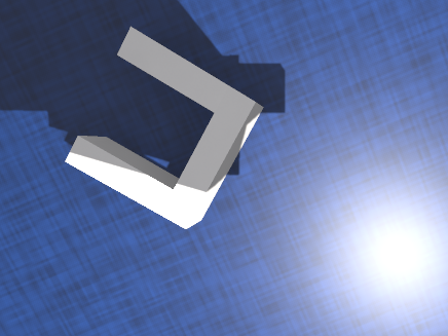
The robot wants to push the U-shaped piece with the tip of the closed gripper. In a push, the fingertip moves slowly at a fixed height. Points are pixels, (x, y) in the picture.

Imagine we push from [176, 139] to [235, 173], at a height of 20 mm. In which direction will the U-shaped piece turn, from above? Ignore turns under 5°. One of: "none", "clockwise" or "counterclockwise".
none

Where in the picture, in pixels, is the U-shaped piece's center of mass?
[180, 139]

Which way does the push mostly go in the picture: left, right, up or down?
right
